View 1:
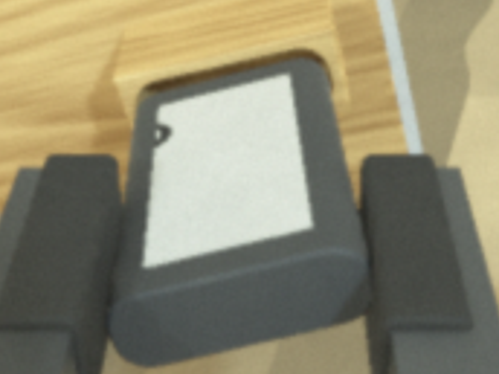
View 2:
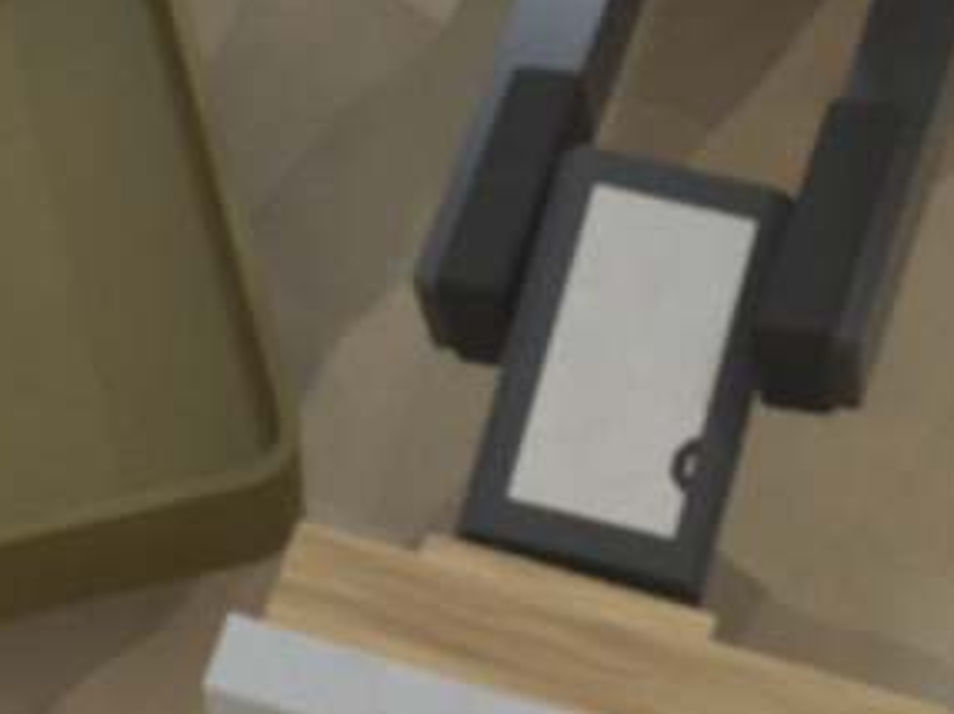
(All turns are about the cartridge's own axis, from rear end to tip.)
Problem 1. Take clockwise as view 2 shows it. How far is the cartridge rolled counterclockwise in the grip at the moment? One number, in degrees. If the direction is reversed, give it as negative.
-14
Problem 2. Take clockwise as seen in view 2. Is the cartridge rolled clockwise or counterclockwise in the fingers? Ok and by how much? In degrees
Clockwise, 14°
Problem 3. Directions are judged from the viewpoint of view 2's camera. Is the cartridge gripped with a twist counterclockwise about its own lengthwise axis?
No
